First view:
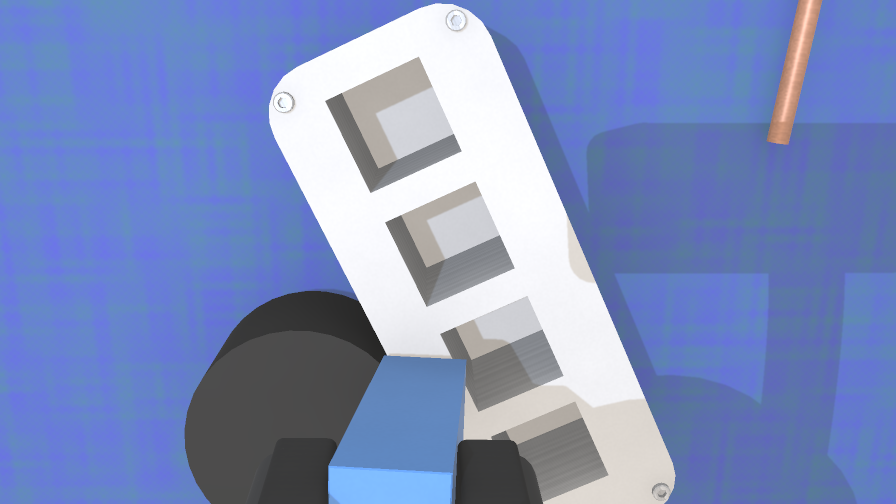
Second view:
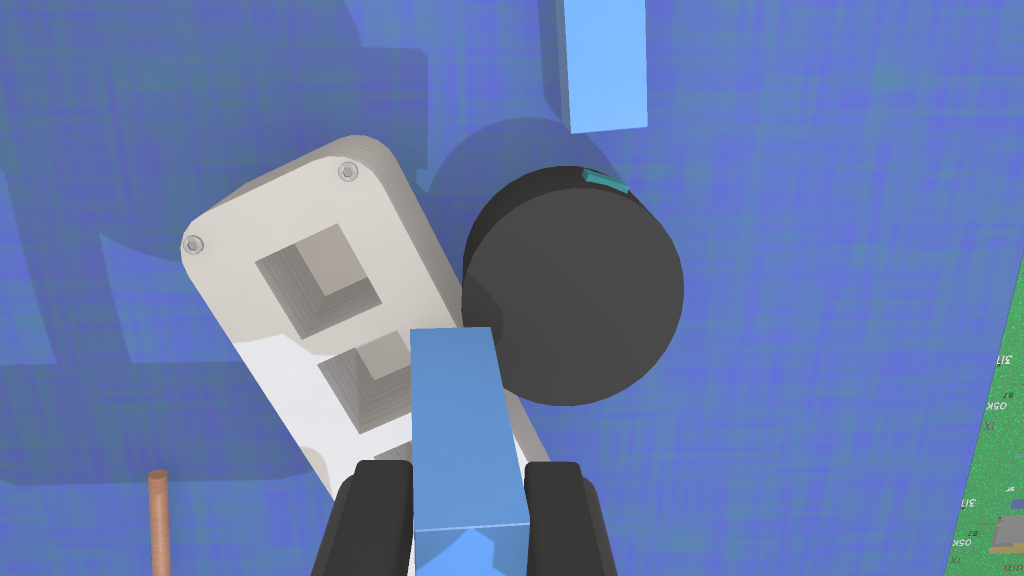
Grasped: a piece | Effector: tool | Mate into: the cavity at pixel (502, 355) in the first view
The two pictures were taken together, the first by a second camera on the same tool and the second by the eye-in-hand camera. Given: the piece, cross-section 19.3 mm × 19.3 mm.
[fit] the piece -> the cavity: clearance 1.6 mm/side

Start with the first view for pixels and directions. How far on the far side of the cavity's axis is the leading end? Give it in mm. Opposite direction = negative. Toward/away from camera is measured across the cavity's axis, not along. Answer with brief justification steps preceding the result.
The first view: leading end at (423, 397), cavity at (502, 355)
The second view: leading end at (450, 361), cavity at (377, 383)
Let g be the gap along the axis, d the offset away from the first view's camera, and s the offset to the right in the first view
s ≈ -19.6 mm
In the first view it looks 5.6 mm out along the axis: 0.41 g + 0.91 d + 0.11 s = 5.6
In the second view it looks -9.3 mm out along the axis: 0.46 g - 0.82 d + 0.34 s = -9.3
Solving: g = 5.2 mm, d = 6.2 mm
Answer: 6.2
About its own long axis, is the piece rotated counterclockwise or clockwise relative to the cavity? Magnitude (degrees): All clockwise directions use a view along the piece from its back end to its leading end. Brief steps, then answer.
Across its leading end, its midline runs from (383, 394) to (464, 399)
Matched to the cavity, that would run from (386, 412) to (461, 381)
So it's rolled about 26° clockwise
Answer: 26° clockwise
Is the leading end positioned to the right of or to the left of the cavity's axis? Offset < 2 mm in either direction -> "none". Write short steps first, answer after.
Leading end at (423, 397), cavity at (502, 355)
Gap along the axis ≈ 5.2 mm
Pushed straight in, it lands at (423, 387)
Its miss has a component of 81.4 px left
Scale that way ≈ 4.15 px/mm
Offset = 81.4 / 4.15 = 19.6 mm
Answer: left
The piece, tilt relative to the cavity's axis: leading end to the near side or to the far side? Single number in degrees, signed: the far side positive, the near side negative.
8
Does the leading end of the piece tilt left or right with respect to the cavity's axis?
right
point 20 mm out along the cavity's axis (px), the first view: (510, 392)
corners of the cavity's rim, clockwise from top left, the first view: (440, 333), (527, 295), (563, 375), (478, 411)
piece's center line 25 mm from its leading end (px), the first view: (413, 435)
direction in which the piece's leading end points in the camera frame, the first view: [0.06, -0.14, 0.99]
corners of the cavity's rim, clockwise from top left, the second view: (316, 364), (396, 328), (436, 401), (359, 434)
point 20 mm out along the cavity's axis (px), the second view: (367, 422)
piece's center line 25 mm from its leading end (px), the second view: (456, 423)
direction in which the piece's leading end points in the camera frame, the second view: [-0.13, -0.46, 0.88]
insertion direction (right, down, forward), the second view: [-0.05, -0.34, 0.94]
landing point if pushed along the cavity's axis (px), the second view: (450, 352)
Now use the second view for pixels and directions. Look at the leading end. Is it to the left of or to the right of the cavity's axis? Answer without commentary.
right
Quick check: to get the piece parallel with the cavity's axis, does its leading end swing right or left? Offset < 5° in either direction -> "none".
right
